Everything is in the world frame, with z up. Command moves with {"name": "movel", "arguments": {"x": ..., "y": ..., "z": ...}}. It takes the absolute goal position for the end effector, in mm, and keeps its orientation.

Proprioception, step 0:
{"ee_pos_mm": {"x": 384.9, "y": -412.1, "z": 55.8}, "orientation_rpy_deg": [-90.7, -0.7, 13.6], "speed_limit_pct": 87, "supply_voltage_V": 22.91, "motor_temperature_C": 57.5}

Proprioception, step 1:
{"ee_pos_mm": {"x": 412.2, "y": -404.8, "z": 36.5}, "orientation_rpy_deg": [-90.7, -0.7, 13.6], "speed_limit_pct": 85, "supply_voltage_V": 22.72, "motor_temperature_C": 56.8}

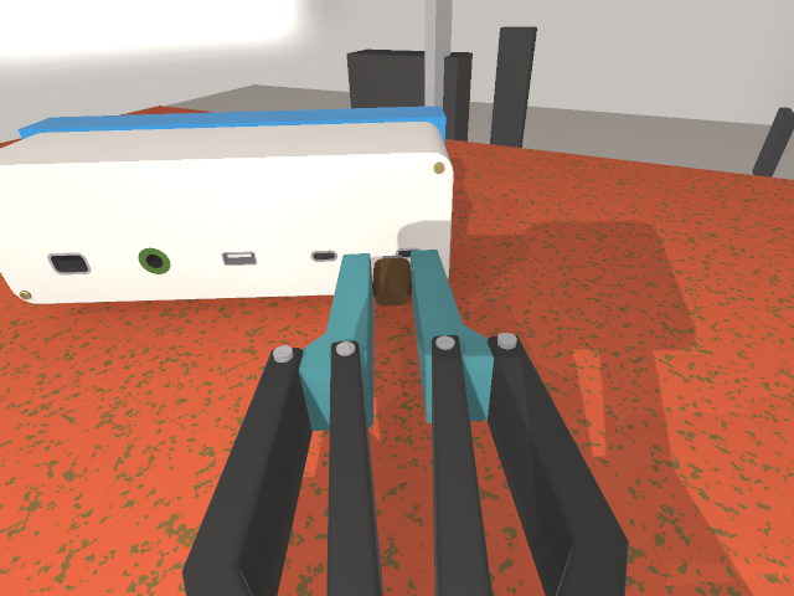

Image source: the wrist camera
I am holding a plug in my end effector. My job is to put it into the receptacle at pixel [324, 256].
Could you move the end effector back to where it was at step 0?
{"name": "movel", "arguments": {"x": 384.9, "y": -412.1, "z": 55.8}}
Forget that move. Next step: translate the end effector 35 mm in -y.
{"name": "movel", "arguments": {"x": 412.2, "y": -439.8, "z": 36.5}}
